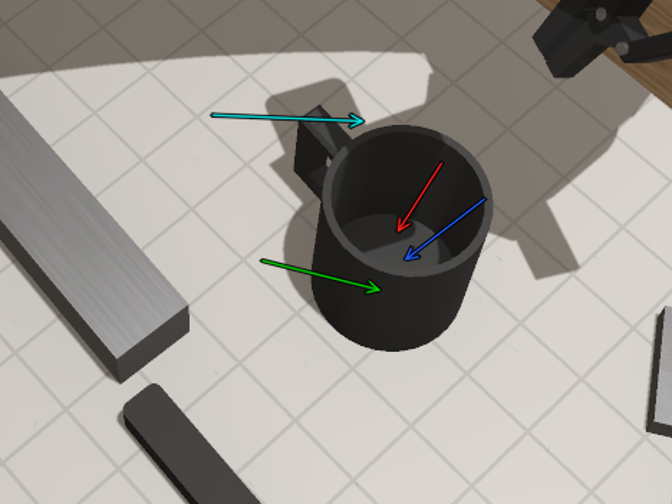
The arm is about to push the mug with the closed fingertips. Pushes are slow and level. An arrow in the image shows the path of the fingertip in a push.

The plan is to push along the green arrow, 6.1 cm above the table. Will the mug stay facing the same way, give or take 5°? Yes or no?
No
